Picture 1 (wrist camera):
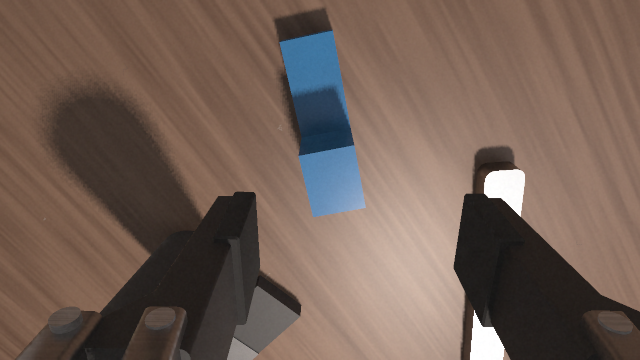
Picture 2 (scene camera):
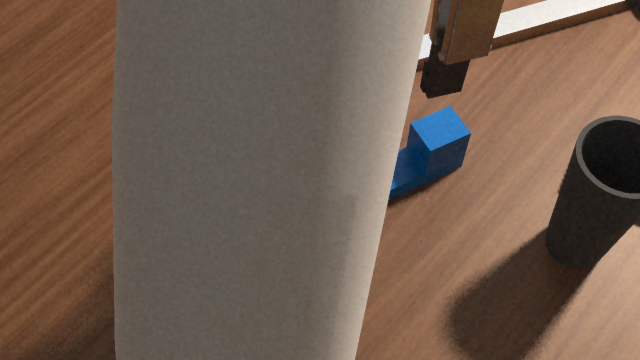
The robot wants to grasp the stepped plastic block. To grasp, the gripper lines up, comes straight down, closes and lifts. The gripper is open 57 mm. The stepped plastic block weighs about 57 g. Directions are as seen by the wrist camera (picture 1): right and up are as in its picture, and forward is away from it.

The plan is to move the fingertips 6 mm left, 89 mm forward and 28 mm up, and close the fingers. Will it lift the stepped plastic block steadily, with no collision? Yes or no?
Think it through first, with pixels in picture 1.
Open fingertips: [273, 153] and [387, 153]
Their height above the table: 40 mm
Way in: clear.
The fingers overlap it by 5 mm from their tips.
Width at the pads: 30 mm
Once gripped, the pads press on it about 5° from head-on.
Weight: about 57 g
Center of mass: [327, 140], 2 mm horizontally from the middle of where it's gripped
The pads can hold that.
Answer: Yes

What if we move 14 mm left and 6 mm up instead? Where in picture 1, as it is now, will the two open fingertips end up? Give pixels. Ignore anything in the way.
[208, 210] and [408, 211]

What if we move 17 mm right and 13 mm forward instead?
[318, 225] and [497, 227]
